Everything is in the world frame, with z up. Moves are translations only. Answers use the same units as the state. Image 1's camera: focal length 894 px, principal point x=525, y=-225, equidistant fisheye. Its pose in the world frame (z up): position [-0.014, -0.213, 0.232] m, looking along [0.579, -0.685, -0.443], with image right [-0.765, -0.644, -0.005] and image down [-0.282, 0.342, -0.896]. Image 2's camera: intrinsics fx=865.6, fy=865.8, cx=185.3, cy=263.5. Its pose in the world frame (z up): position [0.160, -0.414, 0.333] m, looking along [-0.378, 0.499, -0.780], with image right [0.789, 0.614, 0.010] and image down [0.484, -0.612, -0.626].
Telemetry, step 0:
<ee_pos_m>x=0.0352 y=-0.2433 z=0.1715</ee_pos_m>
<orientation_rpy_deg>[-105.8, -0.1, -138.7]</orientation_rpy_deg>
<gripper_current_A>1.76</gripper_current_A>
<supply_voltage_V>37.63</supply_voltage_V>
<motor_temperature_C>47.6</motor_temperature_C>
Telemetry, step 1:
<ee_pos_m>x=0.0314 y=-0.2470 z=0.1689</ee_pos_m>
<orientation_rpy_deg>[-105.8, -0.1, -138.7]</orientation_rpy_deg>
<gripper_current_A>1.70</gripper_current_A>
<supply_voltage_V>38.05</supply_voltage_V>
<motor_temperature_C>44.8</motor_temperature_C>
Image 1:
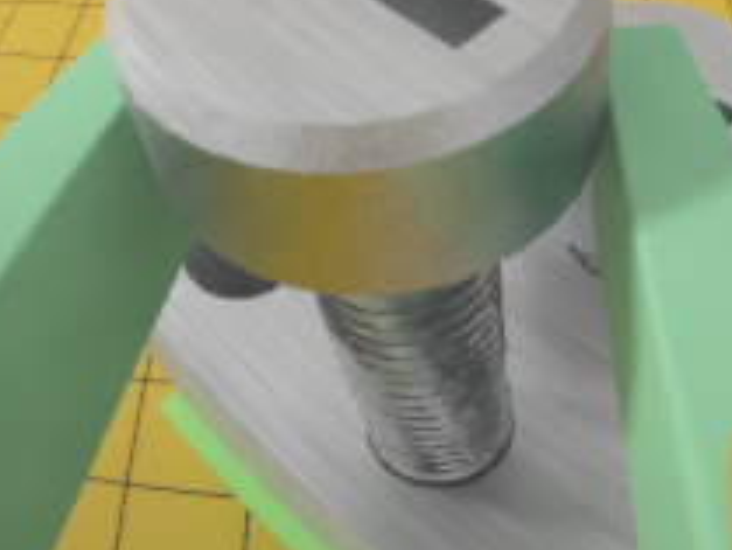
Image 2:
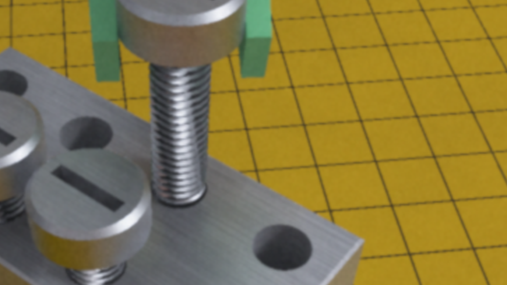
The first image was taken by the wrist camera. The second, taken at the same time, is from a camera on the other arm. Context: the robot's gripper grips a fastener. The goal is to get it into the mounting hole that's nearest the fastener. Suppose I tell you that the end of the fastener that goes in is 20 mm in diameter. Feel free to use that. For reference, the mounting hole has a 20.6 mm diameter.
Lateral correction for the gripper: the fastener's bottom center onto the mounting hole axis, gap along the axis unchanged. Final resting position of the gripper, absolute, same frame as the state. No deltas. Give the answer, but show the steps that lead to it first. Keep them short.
Now at x=0.0314 y=-0.2470 z=0.1689
Move by x=0.0001 y=-0.0001 z=0.0000
x: 0.0314 + 0.0001 = 0.0315
y: -0.2470 - 0.0001 = -0.2471
z: 0.1689 + 0.0000 = 0.1689
So: x=0.0315 y=-0.2471 z=0.1689
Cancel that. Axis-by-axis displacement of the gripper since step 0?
x=-0.0038 y=-0.0037 z=-0.0026
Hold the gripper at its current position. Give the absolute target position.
x=0.0314 y=-0.2470 z=0.1689
